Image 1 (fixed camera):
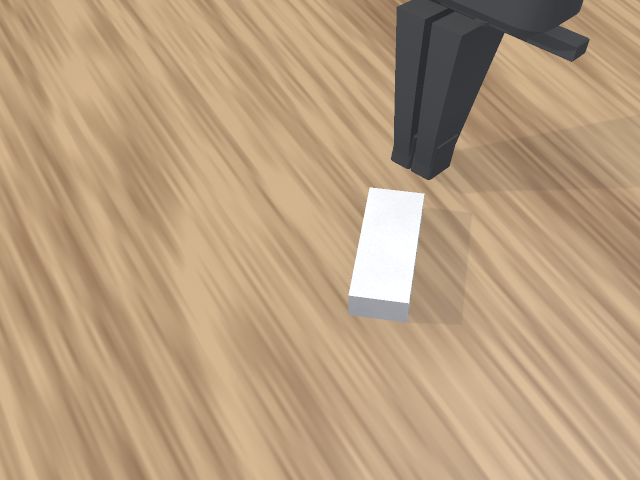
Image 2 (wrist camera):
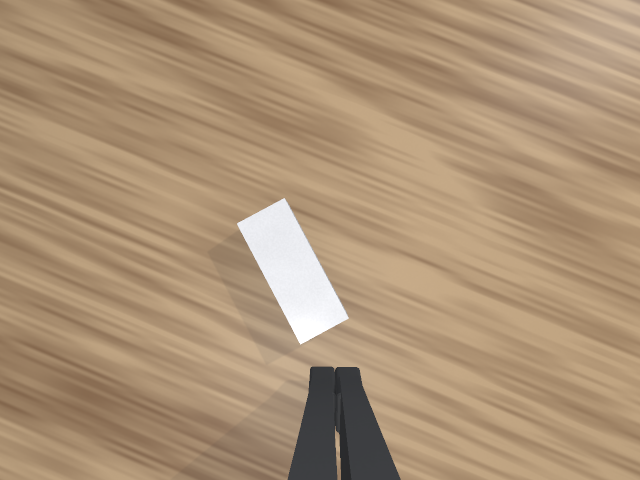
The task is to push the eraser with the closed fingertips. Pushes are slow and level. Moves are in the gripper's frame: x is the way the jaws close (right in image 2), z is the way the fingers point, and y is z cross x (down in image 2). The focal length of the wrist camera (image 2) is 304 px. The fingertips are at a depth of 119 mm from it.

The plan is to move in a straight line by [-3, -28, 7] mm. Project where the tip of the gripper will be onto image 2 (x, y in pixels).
[328, 310]

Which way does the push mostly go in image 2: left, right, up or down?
up

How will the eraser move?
It slides, and turns counterclockwise by about 5° (seen from above).
